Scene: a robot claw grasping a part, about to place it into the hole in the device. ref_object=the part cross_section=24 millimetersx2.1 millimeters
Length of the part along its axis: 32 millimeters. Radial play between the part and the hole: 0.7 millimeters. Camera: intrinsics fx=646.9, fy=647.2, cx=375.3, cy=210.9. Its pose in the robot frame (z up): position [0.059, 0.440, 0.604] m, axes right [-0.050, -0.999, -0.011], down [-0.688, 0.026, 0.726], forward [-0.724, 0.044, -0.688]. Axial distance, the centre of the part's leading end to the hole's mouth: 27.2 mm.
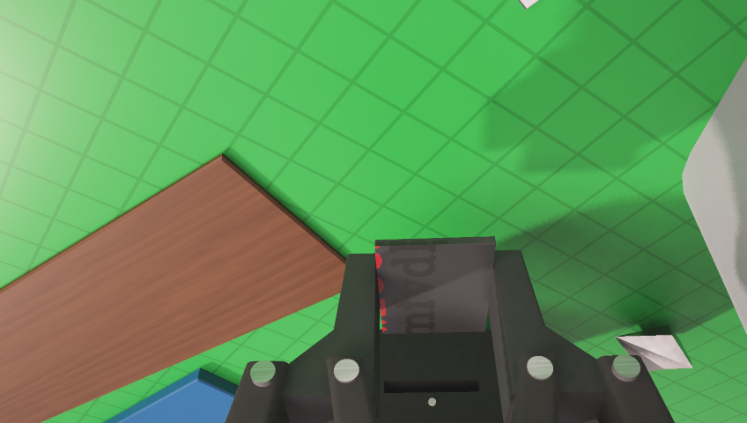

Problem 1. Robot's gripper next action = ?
It's lined up and straight, so slide it straight in.

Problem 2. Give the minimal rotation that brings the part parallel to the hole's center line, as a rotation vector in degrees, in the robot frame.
[0, 0, 0]

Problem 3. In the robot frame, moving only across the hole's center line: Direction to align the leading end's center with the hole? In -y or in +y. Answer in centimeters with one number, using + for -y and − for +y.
0.0

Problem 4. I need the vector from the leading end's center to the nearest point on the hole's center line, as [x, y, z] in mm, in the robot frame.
[0.0, 0.1, 0.1]

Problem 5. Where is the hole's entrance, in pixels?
[431, 386]

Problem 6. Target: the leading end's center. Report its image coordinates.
[433, 329]

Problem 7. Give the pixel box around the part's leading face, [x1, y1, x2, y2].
[382, 324, 485, 334]

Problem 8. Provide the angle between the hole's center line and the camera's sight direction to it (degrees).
28°

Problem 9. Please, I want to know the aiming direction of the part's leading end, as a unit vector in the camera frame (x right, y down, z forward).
[0.06, 0.68, 0.73]

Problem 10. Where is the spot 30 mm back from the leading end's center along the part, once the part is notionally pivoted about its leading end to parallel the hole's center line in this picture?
[435, 246]

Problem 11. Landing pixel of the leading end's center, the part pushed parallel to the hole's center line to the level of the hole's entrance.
[431, 386]

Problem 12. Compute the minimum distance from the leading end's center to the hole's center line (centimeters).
0.0 cm
